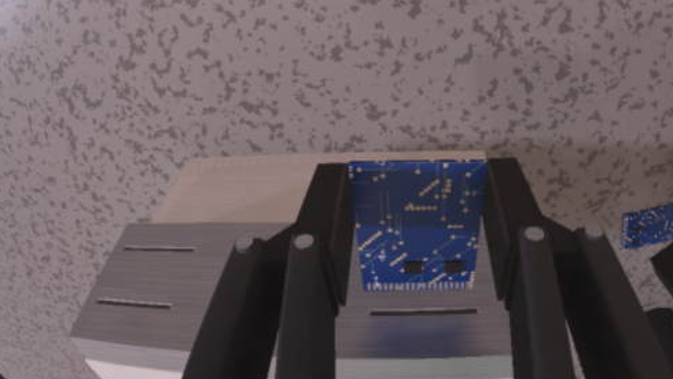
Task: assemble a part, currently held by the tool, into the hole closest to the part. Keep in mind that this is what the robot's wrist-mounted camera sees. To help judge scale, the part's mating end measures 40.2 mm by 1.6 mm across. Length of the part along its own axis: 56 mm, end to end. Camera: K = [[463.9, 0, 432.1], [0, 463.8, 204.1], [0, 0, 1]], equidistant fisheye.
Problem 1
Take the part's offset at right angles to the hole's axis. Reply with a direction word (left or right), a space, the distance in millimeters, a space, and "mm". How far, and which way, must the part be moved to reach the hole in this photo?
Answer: right 2.1 mm
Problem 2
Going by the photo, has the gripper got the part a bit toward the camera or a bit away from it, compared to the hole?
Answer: A bit away from the camera, 3.5 mm.
